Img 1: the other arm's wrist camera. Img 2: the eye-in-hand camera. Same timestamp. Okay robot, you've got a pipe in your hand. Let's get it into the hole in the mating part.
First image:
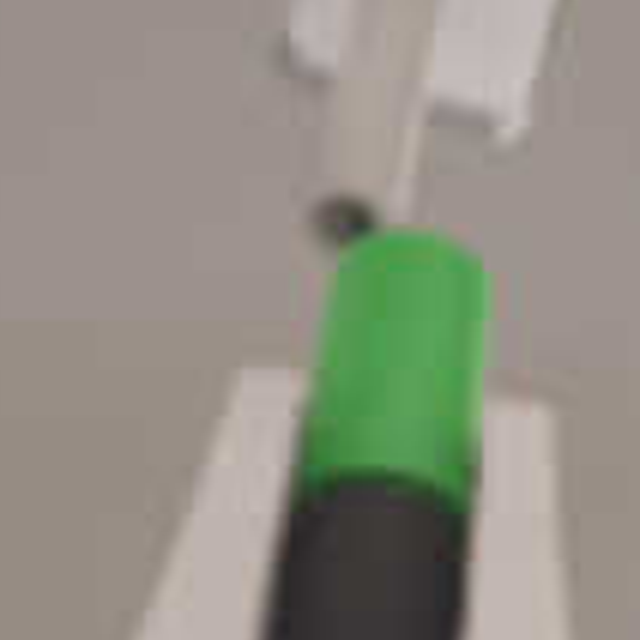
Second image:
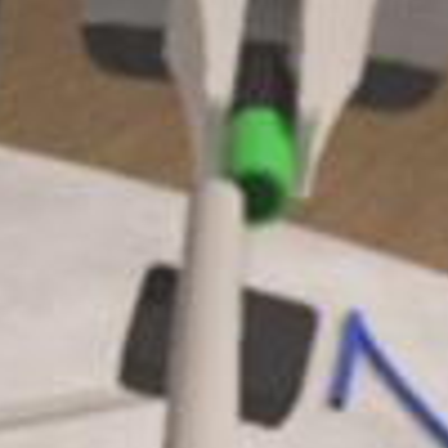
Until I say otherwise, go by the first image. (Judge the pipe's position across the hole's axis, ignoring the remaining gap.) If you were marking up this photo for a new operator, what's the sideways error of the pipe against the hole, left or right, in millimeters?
Left, 5.9 mm
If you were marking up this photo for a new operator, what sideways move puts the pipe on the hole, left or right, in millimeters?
Right, 5.9 mm
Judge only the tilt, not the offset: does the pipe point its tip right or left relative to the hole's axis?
left
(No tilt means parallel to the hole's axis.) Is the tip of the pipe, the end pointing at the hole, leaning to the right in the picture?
No
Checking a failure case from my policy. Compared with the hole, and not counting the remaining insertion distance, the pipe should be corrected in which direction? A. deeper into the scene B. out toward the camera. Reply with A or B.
B
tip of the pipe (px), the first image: (345, 224)
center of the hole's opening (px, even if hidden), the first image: (411, 287)
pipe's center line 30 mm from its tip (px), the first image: (394, 31)
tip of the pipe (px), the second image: (214, 204)
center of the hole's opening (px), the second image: (253, 197)
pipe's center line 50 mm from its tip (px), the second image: (203, 372)
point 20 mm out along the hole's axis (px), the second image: (247, 254)
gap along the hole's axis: 0.0094 m
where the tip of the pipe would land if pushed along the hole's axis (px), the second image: (218, 179)
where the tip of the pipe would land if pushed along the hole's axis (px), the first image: (330, 301)
